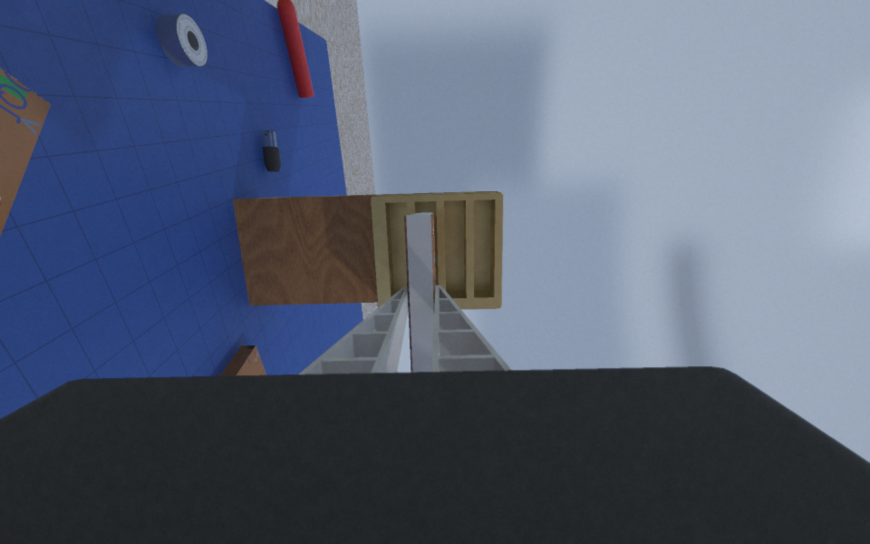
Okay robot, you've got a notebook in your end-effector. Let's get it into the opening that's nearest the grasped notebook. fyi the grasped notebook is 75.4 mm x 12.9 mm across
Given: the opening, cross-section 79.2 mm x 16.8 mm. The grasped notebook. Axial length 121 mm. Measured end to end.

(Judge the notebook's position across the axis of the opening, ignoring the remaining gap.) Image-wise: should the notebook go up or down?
Up
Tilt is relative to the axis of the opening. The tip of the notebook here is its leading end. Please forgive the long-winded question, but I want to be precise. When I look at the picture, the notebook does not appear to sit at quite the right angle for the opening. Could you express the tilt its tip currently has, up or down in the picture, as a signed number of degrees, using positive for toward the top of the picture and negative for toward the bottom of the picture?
-3.2°
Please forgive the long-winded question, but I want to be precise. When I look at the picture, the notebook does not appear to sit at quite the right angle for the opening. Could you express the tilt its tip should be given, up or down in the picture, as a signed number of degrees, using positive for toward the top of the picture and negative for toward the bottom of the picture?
+3.2°
